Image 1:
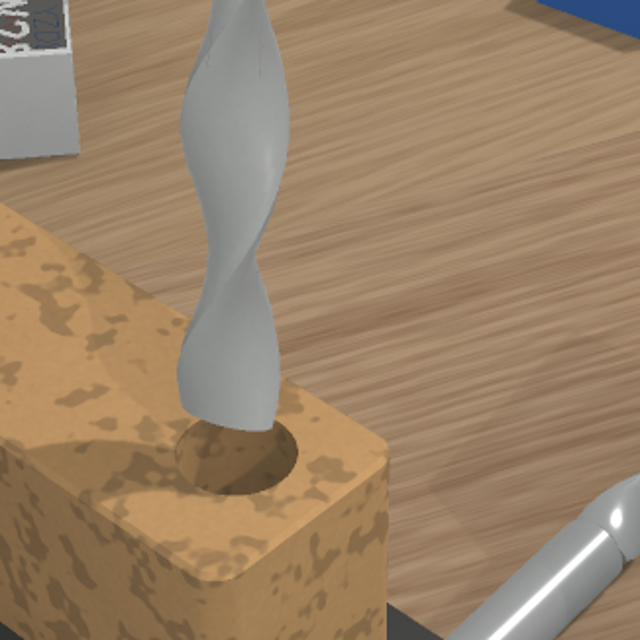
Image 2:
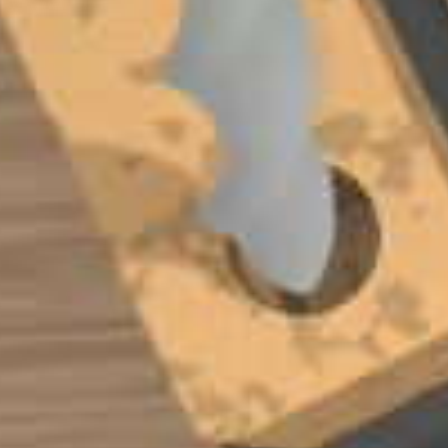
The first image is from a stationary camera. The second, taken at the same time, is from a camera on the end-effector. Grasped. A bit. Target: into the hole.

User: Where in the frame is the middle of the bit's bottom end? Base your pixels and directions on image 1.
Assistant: x=227, y=415
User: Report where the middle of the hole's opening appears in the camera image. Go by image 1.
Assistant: x=236, y=452
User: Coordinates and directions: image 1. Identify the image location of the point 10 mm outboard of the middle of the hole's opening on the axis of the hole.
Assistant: x=233, y=373
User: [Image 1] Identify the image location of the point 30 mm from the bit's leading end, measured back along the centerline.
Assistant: x=235, y=107
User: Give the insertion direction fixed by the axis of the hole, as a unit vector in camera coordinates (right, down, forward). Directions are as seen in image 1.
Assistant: [0.02, 0.67, 0.75]
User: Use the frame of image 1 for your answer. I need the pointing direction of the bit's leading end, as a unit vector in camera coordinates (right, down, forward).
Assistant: [-0.03, 0.84, 0.55]
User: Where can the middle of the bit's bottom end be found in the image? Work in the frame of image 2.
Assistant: x=272, y=241
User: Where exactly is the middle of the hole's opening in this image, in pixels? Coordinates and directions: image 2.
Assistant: x=303, y=237
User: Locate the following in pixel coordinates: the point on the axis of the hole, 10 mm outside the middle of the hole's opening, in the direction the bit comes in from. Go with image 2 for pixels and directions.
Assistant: x=274, y=221
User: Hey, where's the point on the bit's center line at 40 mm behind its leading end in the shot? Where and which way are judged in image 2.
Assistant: x=224, y=5
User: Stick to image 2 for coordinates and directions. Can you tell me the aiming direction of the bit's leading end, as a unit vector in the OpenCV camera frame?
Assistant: [0.04, 0.40, 0.92]
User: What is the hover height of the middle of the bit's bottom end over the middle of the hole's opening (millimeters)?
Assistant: 6 mm
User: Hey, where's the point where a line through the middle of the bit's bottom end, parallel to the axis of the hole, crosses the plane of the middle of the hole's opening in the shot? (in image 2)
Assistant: x=289, y=250
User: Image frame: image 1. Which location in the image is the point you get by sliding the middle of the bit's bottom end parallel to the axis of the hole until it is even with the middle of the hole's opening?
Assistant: x=229, y=461
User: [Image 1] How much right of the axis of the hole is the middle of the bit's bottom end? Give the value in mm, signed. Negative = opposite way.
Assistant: -1
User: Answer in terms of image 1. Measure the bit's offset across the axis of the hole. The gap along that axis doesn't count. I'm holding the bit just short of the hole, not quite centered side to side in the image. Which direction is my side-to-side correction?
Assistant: Rightward.
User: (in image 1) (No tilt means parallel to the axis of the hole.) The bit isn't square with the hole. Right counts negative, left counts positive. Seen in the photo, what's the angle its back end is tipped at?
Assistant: -4°
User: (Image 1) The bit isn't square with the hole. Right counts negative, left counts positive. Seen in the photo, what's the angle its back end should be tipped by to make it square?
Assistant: 4°
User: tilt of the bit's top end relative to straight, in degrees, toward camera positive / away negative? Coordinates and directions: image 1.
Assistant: -15°
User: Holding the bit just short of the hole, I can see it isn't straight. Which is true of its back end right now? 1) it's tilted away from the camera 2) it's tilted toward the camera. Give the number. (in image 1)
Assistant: 1
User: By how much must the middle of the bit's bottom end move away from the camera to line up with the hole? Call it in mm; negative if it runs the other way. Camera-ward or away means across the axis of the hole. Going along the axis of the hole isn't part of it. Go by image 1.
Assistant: 1
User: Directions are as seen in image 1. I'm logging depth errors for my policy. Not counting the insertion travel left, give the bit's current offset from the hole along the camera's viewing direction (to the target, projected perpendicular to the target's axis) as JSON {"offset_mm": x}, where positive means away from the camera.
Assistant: {"offset_mm": -1}
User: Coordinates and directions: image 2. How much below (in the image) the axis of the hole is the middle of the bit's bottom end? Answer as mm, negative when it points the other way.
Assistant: 1
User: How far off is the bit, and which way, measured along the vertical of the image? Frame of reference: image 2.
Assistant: 1 mm toward the bottom
